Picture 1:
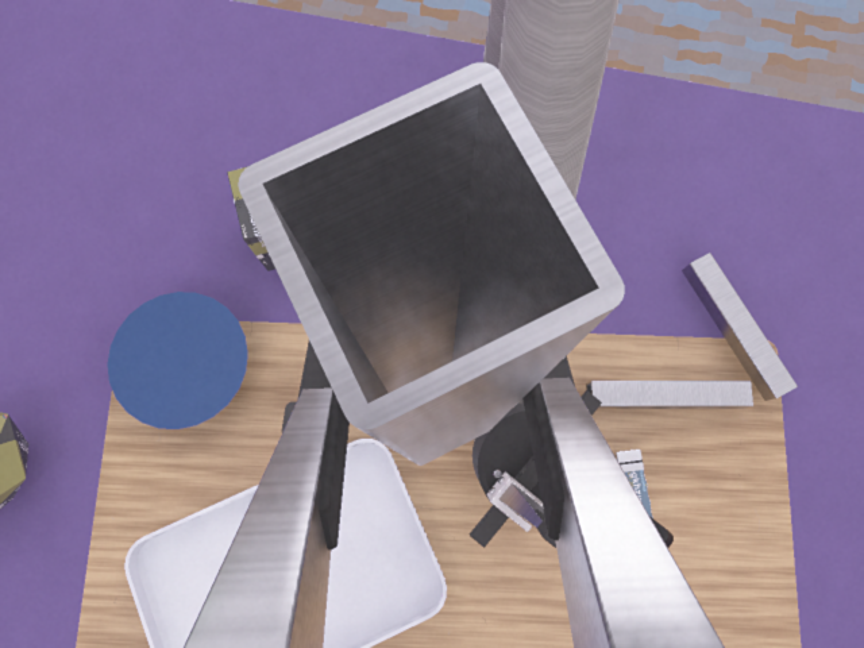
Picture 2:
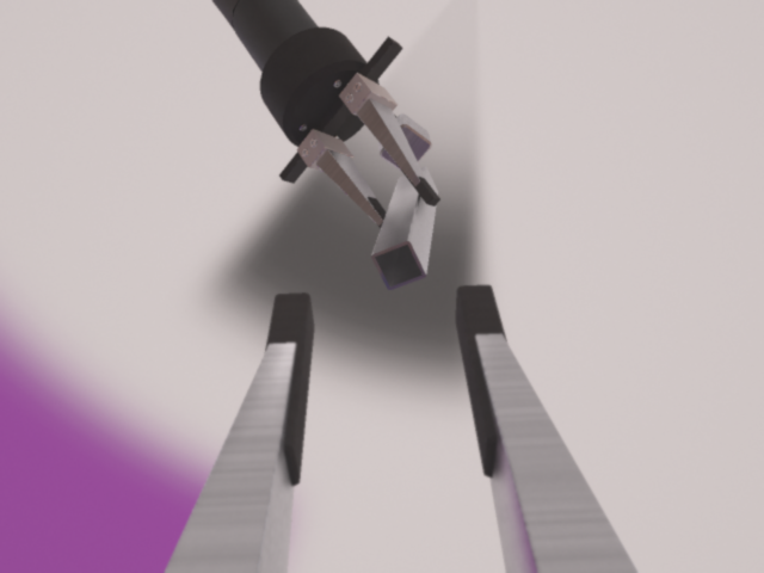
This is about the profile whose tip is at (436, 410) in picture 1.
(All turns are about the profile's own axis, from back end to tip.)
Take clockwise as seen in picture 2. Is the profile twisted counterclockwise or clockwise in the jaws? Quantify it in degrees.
clockwise, 24°

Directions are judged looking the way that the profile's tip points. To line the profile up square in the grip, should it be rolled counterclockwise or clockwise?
clockwise

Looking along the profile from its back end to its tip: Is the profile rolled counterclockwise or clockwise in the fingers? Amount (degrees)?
counterclockwise, 24°
